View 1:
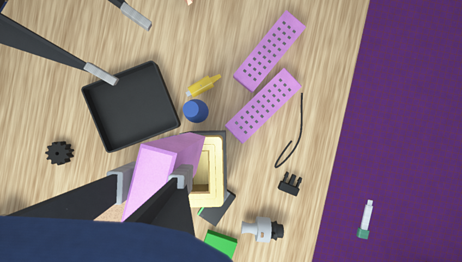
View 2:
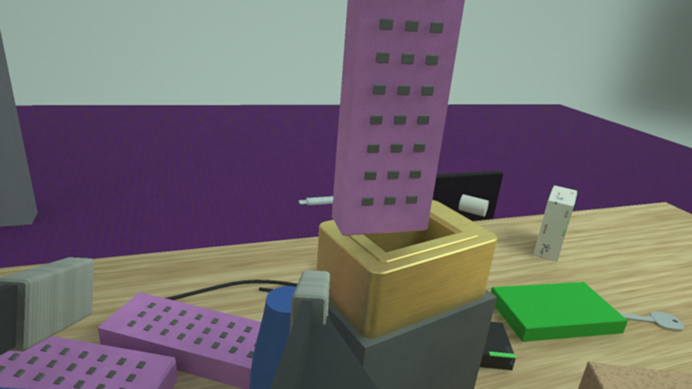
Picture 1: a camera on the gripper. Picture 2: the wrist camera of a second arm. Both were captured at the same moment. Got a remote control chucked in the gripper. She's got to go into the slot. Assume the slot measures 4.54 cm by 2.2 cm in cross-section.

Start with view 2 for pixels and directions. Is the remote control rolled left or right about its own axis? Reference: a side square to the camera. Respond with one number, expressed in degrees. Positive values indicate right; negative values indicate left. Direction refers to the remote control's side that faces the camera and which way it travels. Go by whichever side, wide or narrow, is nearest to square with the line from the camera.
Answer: 23

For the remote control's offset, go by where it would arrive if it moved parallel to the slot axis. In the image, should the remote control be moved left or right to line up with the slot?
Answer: Right

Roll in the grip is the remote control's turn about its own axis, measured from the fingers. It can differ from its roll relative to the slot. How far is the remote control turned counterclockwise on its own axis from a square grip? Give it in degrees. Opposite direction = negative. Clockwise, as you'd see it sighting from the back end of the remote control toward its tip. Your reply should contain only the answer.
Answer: -12

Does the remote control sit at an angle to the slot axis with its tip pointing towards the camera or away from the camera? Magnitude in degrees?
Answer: 0°

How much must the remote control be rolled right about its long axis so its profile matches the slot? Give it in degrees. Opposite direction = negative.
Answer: 16

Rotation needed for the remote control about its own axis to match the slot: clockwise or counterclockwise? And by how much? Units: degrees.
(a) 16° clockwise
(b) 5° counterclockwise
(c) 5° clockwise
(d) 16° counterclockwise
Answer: d

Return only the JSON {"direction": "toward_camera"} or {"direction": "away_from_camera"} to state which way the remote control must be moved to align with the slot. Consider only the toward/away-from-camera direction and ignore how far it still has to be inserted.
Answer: {"direction": "away_from_camera"}
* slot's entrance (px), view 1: [198, 172]
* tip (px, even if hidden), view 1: [192, 152]
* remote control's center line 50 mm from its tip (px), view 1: [183, 160]
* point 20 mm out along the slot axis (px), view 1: [195, 176]
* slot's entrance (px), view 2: [409, 229]
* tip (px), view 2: [378, 225]
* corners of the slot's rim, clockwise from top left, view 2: [360, 229], [429, 213], [457, 230], [386, 249]
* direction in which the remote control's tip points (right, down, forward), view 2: [-0.08, 0.91, 0.40]
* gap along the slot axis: 9.2 mm
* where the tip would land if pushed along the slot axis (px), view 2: [376, 242]
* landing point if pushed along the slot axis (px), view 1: [194, 151]
